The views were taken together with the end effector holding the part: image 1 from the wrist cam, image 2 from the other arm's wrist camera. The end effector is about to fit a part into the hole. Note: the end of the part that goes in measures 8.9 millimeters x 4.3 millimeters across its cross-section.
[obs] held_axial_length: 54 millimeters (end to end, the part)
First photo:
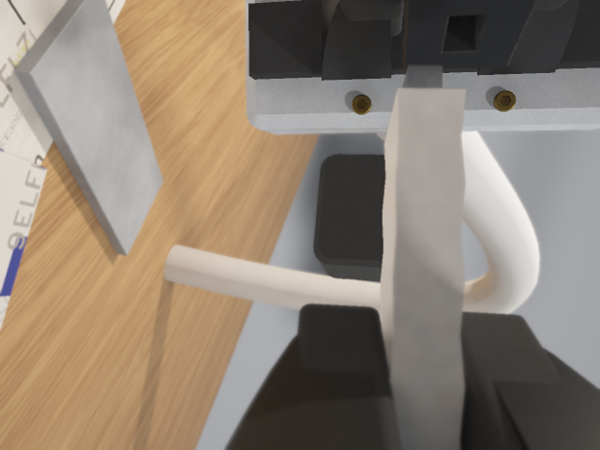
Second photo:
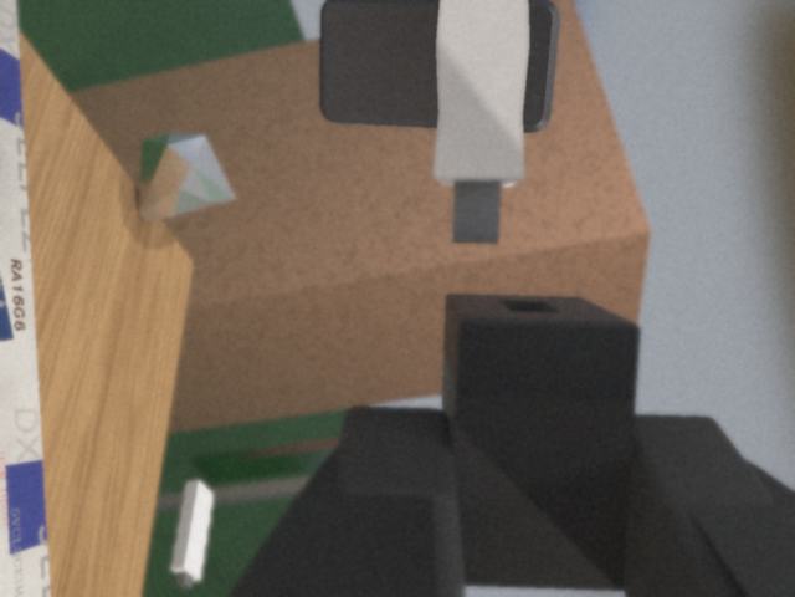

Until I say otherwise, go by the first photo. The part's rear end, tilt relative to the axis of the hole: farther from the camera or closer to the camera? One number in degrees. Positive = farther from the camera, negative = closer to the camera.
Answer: 0
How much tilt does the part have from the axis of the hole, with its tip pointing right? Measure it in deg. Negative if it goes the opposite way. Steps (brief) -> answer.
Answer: Tip at (420, 79)
30 mm back along its center line: (415, 308)
If it were straight, that would be at (418, 308)
The difference has a component of 2.7 px left
At about 8.33 px/mm, that's 2.7 / 8.33 = 0.3 mm
Its rear end leans asin(0.3 / 30) = 1° that way, so its tip points right
Answer: 1
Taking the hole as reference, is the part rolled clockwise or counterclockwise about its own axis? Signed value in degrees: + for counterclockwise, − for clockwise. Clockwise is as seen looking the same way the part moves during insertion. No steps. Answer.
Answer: -5
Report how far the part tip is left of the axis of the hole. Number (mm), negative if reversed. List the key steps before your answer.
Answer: Tip at (420, 79), hole at (463, 35)
Gap along the axis ≈ 6.2 mm
Pushed straight in, it lands at (420, 36)
Its miss has a component of 42.9 px left
Scale that way ≈ 7.79 px/mm
Offset = 42.9 / 7.79 = 5.5 mm
Answer: 5.5
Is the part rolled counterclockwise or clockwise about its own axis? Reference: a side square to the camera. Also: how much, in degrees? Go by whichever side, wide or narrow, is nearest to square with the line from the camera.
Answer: 8 deg clockwise
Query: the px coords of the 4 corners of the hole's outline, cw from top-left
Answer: (449, 16), (487, 14), (475, 51), (442, 52)
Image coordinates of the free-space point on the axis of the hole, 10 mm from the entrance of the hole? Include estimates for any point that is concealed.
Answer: (463, 106)
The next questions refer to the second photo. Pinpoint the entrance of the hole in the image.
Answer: (529, 305)
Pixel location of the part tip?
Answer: (475, 241)
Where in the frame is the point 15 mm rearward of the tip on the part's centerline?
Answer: (480, 84)
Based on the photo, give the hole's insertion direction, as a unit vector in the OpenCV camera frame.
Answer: [-0.03, 0.99, 0.12]
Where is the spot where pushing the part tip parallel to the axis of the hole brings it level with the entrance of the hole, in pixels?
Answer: (472, 303)
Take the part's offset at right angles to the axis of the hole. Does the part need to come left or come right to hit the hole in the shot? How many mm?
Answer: Right, 5.5 mm
